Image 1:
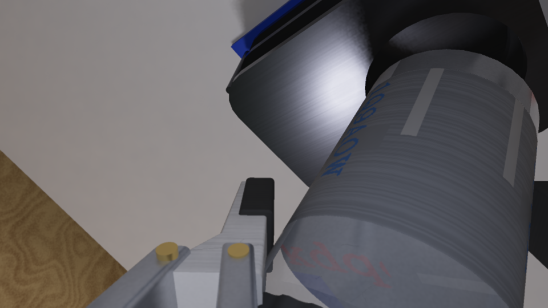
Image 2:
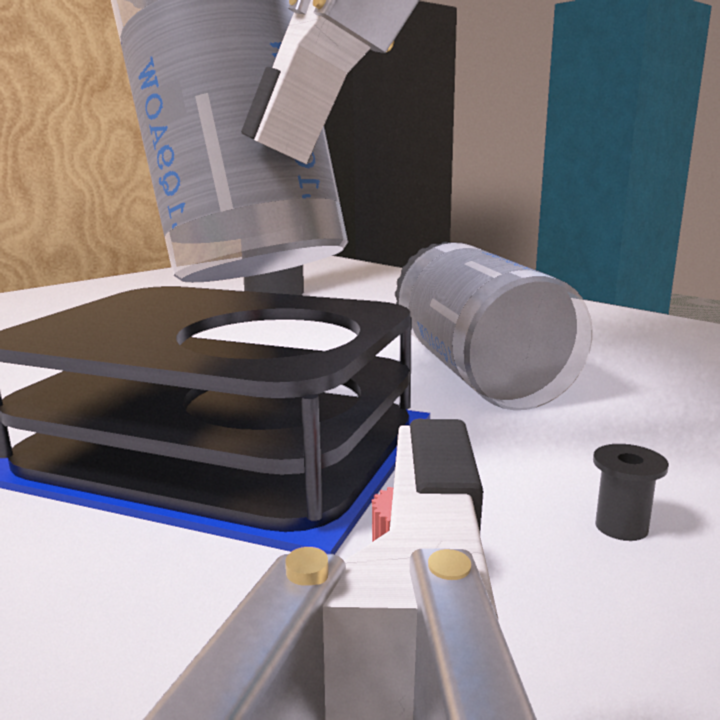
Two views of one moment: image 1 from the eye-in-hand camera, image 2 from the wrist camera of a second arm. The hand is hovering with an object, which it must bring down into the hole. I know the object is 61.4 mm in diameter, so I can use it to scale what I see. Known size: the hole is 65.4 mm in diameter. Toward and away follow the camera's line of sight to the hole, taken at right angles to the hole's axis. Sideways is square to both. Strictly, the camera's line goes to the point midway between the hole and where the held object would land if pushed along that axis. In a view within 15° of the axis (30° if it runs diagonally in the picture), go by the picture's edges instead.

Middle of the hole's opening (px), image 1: (439, 85)
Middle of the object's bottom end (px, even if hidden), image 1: (443, 117)
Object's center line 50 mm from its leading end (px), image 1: (410, 209)
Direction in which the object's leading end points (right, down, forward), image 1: [0.50, -0.65, 0.58]
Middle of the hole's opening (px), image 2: (269, 330)
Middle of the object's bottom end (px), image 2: (263, 265)
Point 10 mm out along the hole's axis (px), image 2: (267, 303)
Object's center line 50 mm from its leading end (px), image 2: (232, 122)
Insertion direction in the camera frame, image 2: [0.01, 0.94, 0.33]
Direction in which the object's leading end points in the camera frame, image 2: [0.21, 0.98, 0.07]
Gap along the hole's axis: 23.5 mm
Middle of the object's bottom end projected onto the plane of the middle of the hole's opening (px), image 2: (267, 329)
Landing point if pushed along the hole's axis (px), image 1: (436, 85)
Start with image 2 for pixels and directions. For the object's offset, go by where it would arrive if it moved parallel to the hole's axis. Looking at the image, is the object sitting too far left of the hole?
Yes
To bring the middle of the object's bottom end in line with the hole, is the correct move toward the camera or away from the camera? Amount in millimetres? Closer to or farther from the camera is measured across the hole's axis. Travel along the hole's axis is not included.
Toward, 1.4 mm
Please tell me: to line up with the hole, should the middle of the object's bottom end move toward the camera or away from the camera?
Toward
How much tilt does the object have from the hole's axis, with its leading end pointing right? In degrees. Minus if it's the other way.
9
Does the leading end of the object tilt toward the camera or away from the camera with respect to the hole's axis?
Toward
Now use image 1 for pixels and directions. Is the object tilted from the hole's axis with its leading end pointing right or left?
Right
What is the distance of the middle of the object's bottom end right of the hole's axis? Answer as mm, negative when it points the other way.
-1.5
